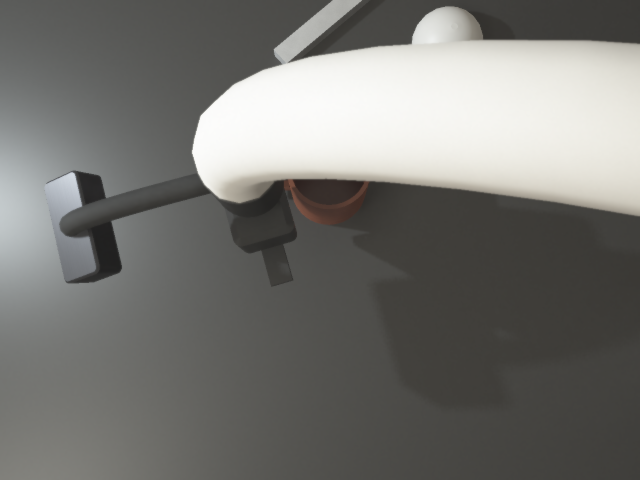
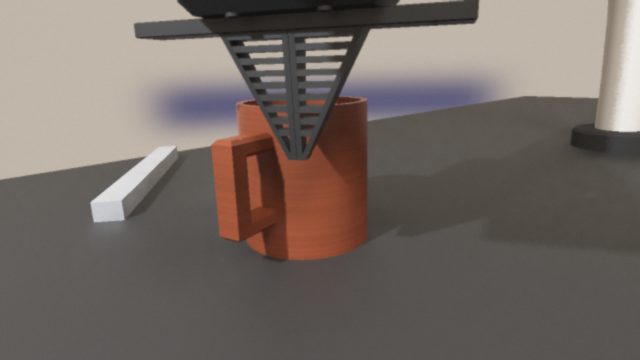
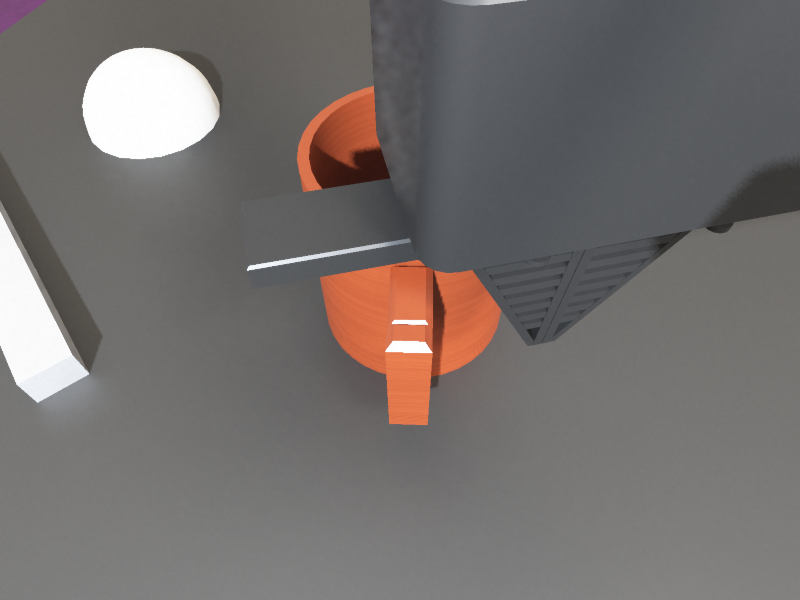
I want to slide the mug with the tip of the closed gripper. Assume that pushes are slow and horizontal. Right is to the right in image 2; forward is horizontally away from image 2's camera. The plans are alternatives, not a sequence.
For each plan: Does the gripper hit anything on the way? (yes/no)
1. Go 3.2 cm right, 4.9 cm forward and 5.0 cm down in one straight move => yes
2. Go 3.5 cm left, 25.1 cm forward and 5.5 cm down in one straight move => yes
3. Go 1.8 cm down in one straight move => no
